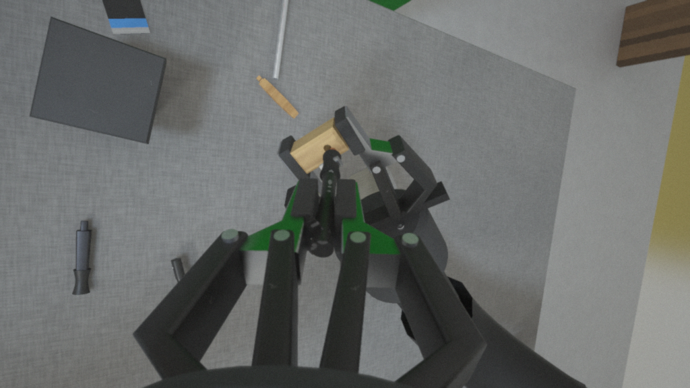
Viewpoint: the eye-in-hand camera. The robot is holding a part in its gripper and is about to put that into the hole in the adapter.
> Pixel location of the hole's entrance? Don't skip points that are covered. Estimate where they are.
[327, 148]
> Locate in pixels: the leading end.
[332, 150]
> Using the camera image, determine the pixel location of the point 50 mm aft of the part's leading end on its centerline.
[326, 210]
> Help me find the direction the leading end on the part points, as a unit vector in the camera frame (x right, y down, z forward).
[0.02, -0.57, 0.82]
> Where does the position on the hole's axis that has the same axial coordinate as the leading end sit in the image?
[326, 155]
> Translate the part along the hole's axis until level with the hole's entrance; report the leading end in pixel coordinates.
[333, 144]
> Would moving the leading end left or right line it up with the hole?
Left
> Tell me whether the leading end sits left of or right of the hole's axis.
Right
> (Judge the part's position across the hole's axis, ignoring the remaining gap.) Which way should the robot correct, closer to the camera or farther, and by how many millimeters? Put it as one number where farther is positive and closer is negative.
+3.0 mm
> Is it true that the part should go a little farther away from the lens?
Yes
